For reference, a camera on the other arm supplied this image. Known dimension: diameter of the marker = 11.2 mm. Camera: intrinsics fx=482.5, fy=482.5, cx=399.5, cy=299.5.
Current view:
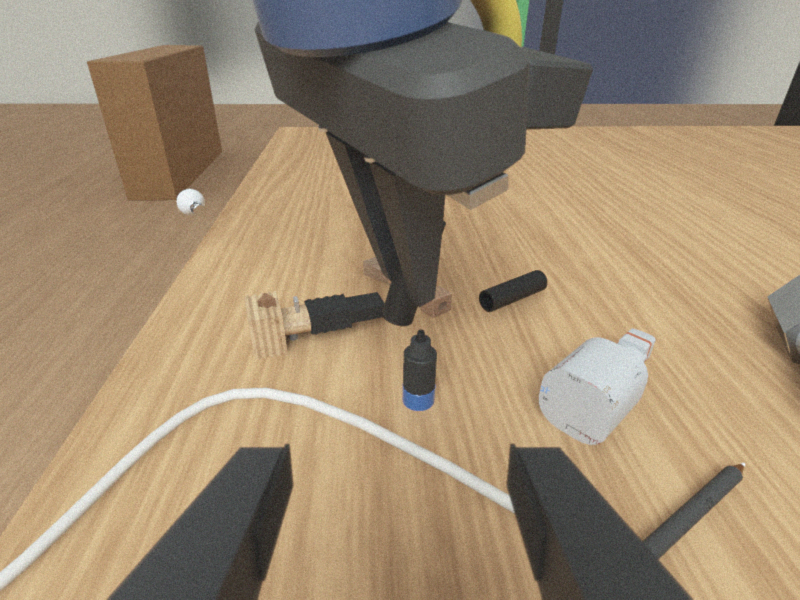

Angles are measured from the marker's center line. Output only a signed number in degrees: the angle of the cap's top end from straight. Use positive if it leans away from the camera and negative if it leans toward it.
4.2
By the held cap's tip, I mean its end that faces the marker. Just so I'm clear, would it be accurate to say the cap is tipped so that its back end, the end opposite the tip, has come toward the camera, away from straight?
No
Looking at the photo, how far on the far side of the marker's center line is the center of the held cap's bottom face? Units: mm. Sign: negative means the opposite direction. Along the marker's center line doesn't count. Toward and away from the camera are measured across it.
7
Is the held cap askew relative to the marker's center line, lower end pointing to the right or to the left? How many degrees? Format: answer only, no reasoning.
Left, 14.9°
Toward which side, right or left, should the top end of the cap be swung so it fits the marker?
left
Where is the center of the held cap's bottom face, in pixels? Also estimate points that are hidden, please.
(397, 317)
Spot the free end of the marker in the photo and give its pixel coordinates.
(421, 331)
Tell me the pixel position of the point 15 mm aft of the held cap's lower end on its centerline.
(405, 291)
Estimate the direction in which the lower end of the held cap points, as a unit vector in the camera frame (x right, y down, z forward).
[-0.27, 0.85, 0.45]
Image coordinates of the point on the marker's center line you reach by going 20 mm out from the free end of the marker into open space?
(422, 296)
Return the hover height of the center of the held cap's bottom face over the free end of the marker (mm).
3 mm
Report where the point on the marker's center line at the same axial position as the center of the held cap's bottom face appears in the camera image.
(421, 325)
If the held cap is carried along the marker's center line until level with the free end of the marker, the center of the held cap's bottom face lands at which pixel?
(397, 323)
